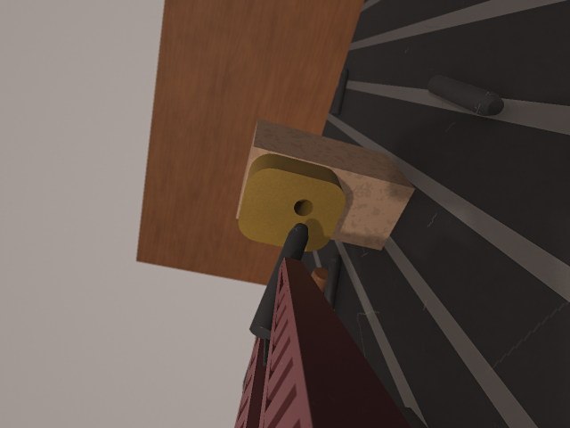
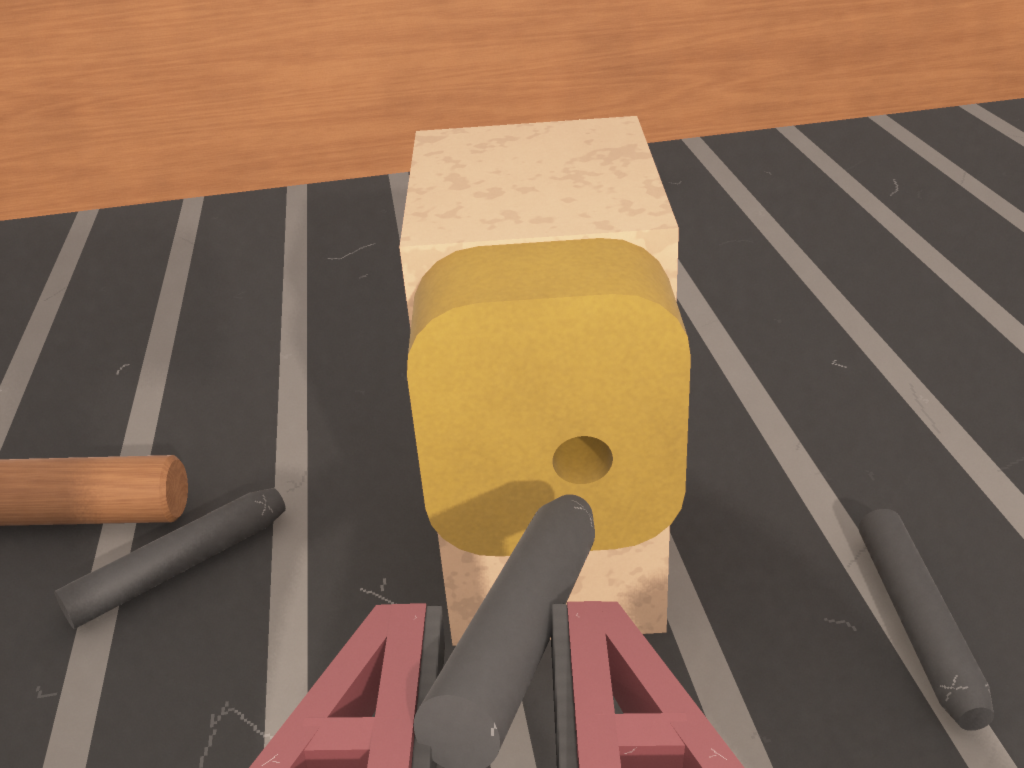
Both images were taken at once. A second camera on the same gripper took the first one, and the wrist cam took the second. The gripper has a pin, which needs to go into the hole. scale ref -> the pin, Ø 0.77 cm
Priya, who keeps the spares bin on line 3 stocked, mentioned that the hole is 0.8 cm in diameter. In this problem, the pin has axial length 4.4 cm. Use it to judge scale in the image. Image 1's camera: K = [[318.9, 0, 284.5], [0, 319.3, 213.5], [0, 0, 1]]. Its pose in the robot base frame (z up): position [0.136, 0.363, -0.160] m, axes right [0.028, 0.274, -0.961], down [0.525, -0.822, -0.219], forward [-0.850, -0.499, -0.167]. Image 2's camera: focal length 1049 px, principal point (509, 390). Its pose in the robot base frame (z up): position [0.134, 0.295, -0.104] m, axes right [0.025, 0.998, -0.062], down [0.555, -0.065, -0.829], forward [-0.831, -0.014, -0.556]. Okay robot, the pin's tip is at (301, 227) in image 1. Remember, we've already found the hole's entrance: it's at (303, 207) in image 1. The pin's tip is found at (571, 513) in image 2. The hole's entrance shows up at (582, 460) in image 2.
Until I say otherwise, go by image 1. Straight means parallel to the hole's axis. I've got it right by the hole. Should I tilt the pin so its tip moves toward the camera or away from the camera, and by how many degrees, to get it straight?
Tip away from the camera, 9.4°
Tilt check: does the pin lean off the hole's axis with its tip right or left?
right
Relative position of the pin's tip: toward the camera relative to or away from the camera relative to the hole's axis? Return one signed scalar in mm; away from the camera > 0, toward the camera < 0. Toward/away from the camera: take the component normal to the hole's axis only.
1.6
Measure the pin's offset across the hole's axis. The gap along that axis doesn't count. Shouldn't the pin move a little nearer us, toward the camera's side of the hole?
Yes
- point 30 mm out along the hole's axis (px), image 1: (310, 254)
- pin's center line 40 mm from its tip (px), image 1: (266, 322)
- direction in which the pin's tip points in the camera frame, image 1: [0.30, -0.66, 0.69]
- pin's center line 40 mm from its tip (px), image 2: (469, 709)
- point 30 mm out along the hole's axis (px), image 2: (605, 630)
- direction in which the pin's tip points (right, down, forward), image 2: [0.28, -0.32, 0.91]
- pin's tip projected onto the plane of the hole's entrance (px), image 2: (565, 455)
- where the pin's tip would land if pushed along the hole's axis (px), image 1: (299, 211)
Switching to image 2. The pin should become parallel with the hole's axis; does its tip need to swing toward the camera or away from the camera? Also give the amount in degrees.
toward, 16.6 deg
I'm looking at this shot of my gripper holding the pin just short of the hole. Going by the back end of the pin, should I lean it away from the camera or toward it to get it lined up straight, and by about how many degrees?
Away from the camera, 16.6°
